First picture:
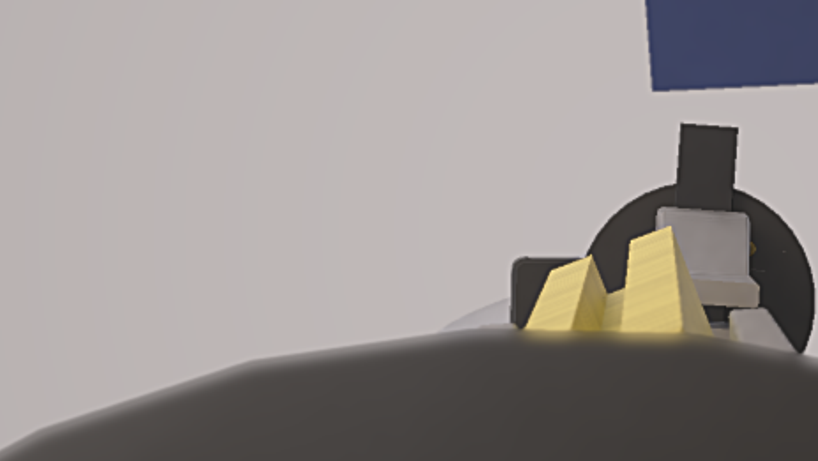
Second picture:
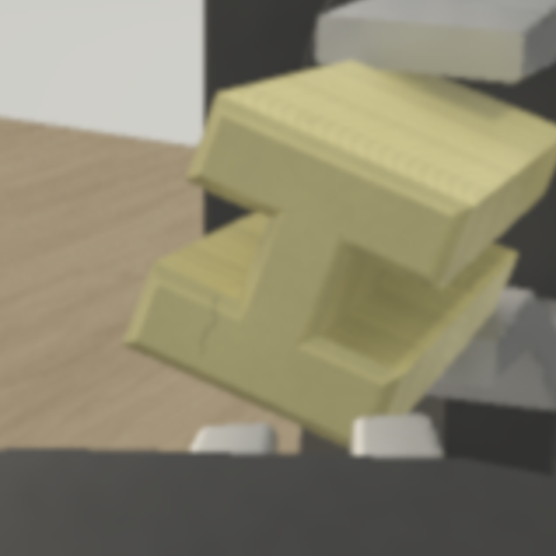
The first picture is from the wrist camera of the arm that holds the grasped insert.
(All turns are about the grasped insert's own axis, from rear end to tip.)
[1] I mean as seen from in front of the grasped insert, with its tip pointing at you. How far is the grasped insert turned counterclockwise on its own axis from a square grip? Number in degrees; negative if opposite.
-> -18
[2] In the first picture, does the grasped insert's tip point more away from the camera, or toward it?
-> away
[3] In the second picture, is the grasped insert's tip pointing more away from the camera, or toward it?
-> toward
